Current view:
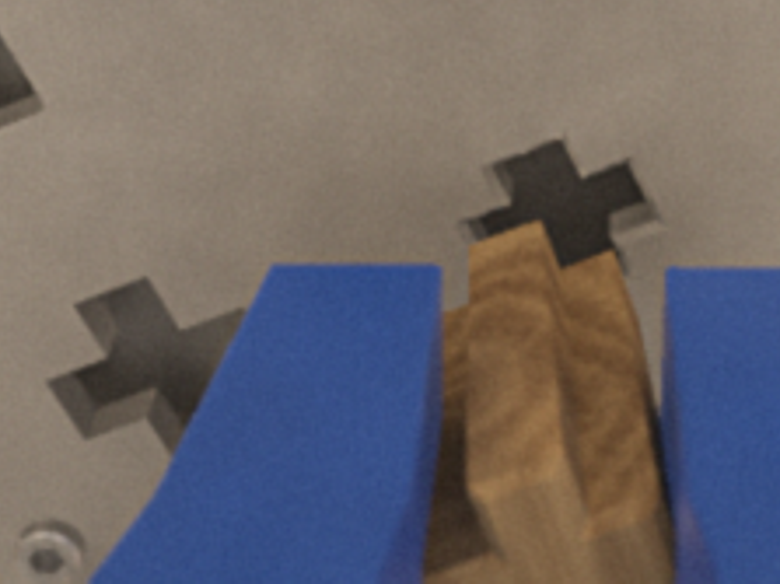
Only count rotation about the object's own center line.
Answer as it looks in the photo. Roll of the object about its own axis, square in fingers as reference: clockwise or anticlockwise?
Anticlockwise

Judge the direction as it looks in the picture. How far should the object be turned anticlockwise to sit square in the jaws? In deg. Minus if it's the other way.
-20

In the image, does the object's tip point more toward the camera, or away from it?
Away
